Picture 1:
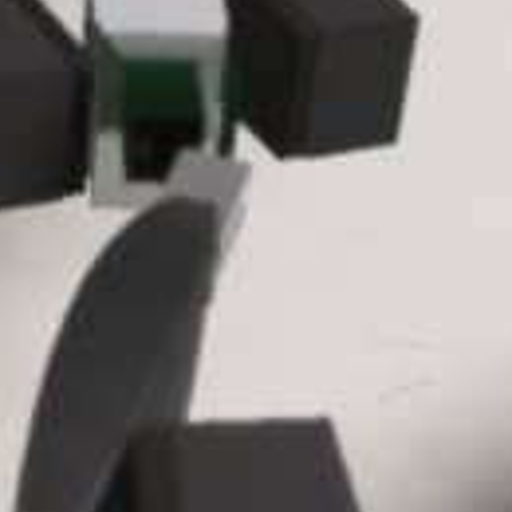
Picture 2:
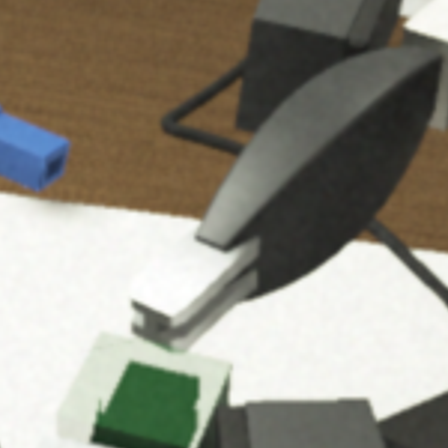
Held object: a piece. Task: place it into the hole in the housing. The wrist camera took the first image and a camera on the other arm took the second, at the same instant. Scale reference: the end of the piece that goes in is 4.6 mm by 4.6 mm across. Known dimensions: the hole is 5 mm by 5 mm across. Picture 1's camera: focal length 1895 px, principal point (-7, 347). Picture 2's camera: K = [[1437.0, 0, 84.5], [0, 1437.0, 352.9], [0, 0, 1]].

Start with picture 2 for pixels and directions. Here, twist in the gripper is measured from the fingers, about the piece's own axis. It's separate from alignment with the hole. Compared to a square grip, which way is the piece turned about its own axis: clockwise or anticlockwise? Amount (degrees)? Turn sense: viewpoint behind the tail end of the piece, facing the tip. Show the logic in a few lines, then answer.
Across its tip, its midline runs from (130, 315) to (171, 334)
Square in the fingers, that would run from (130, 313) to (171, 336)
So it's rolled about 6° clockwise
Final answer: clockwise, 6 degrees
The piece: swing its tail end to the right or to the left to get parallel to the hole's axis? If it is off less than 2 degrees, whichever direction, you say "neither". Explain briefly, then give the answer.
Tip at (150, 324)
30 mm back along its center line: (366, 131)
If it were straight, that would be at (264, 97)
The difference has a component of 105.9 px to the right
At about 12.06 px/mm, that's 105.9 / 12.06 = 8.8 mm
Its tail end leans asin(8.8 / 30) = 17° that way, so its tip points to the left
Final answer: left
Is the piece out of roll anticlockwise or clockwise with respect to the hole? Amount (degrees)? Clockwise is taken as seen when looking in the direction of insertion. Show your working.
Across its tip, its midline runs from (130, 315) to (171, 334)
Matched to the hole, that would run from (130, 314) to (171, 335)
So it's rolled about 2° clockwise
Final answer: clockwise, 2 degrees
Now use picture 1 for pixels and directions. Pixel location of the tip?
(216, 180)
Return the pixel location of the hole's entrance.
(165, 151)
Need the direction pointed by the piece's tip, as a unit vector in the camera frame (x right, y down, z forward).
[0.31, -0.56, 0.77]
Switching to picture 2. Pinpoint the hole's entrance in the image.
(164, 394)
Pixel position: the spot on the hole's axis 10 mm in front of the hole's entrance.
(207, 301)
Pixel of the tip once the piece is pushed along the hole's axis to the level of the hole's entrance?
(125, 374)
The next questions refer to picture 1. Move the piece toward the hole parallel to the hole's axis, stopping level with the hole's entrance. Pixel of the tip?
(209, 139)
